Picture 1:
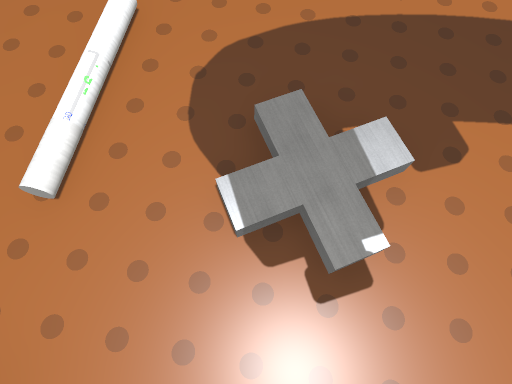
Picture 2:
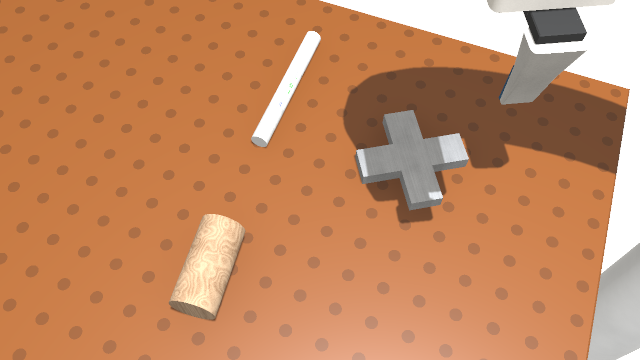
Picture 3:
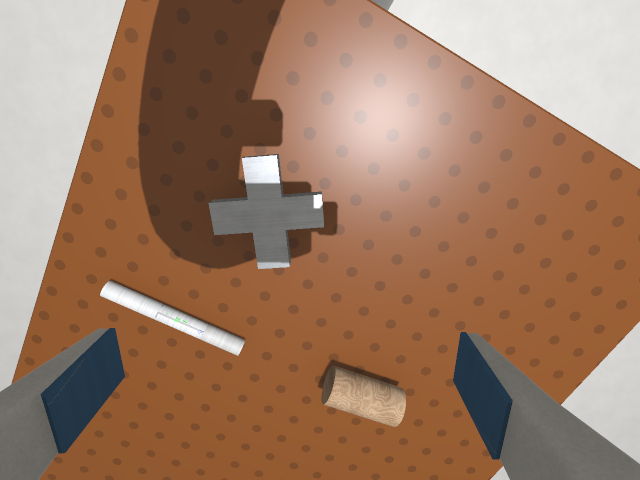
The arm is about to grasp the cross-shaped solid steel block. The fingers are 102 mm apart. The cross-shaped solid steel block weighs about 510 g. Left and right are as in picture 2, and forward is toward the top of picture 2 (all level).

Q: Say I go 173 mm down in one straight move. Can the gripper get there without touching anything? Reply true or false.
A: true
